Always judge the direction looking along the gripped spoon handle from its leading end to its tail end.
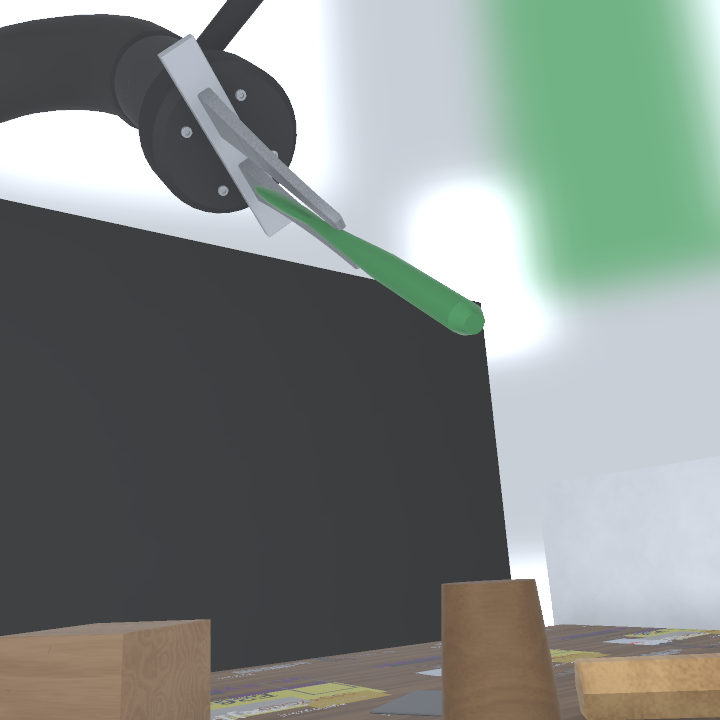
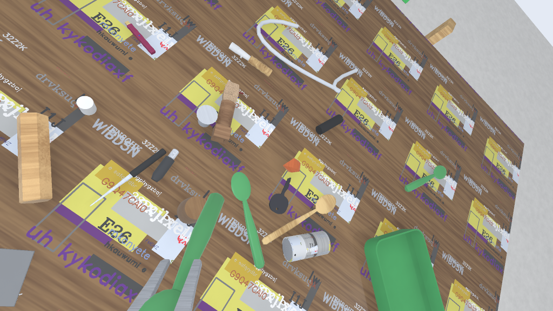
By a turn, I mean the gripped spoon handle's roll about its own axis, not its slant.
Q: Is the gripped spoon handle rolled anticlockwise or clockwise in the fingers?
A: Anticlockwise

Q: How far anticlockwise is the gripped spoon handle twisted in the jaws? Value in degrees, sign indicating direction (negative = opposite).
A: 30
